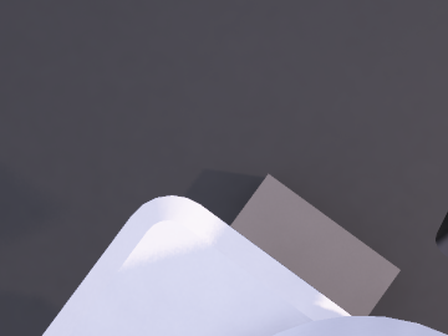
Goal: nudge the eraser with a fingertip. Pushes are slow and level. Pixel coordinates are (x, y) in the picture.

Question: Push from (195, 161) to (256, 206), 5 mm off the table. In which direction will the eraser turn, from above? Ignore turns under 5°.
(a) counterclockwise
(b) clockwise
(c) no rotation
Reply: c
